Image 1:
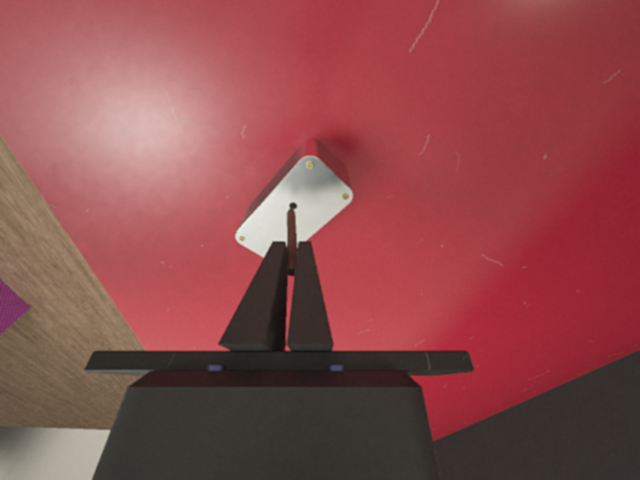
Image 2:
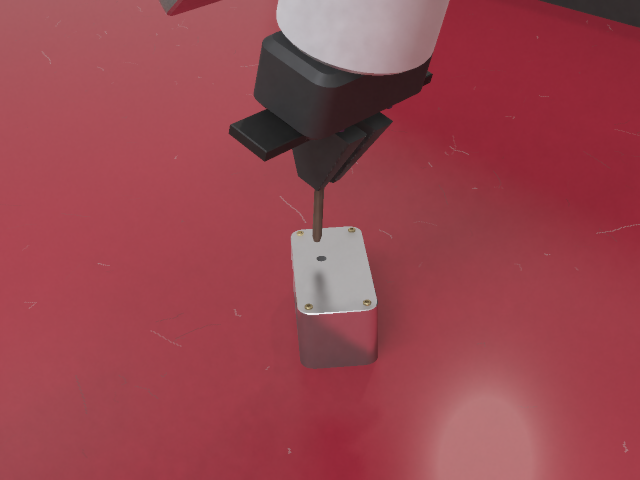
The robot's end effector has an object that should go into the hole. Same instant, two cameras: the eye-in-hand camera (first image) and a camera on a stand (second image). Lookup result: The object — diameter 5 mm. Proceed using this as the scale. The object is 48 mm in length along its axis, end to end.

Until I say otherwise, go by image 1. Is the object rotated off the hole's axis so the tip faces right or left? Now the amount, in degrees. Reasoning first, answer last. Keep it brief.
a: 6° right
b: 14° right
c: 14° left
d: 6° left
Tip at (291, 210)
30 mm back along its center line: (292, 244)
If it were straight, that would be at (285, 244)
The difference has a component of 6.9 px right
At about 2.11 px/mm, that's 6.9 / 2.11 = 3.3 mm
Its back end leans asin(3.3 / 30) = 6° that way, so its tip points left
So: d
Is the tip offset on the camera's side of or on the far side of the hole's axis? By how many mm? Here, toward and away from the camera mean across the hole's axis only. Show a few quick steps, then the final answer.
Image 1: tip at (291, 210), hole at (293, 205)
Image 2: tip at (316, 240), hole at (321, 258)
Let g be the gap along the axis, d the offset away from image 1's camera, and s the offset to the right in image 1
s ≈ -0.7 mm
In image 1 it looks 2.9 mm out along the axis: 0.53 g + 0.85 d = 2.9
In image 2 it looks 9.3 mm out along the axis: 0.85 g - 0.44 d + 0.29 s = 9.3
Solving: g = 9.8 mm, d = -2.7 mm
So: 2.7 mm to the camera's side
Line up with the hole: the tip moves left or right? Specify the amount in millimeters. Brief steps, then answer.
Tip at (291, 210), hole at (293, 205)
Gap along the axis ≈ 9.8 mm
Pushed straight in, it lands at (292, 202)
Its miss has a component of 1.2 px left
Scale that way ≈ 1.64 px/mm
Offset = 1.2 / 1.64 = 0.7 mm
So: 0.7 mm right
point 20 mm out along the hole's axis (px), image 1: (289, 224)
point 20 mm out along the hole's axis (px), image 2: (320, 225)
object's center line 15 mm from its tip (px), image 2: (318, 214)
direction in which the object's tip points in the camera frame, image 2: [-0.04, 0.90, 0.44]
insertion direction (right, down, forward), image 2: [0.03, 0.86, 0.51]
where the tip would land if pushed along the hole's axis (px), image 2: (317, 256)
